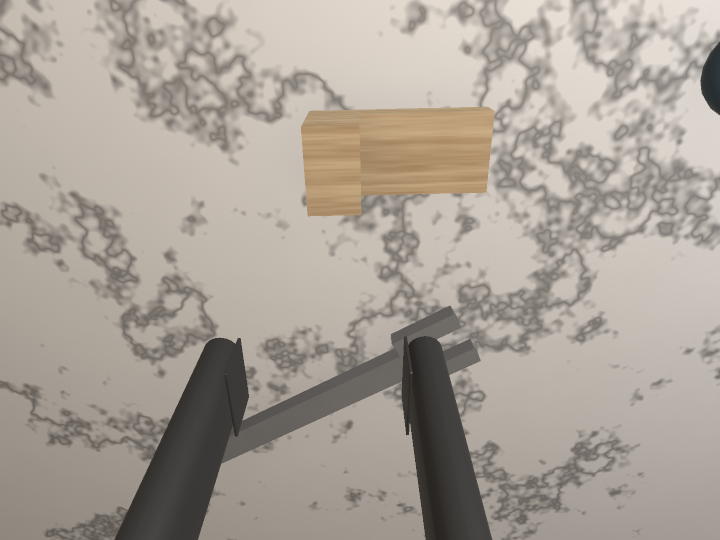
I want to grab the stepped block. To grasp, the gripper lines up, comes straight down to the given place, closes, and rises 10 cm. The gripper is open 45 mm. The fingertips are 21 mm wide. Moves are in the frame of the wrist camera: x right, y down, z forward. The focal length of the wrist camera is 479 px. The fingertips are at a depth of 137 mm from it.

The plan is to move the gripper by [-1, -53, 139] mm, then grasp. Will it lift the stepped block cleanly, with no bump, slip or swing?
No.

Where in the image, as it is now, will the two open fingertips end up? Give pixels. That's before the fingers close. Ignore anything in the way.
[301, 227] and [379, 226]

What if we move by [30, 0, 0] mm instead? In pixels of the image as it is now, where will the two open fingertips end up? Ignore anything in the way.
[349, 368] and [506, 366]
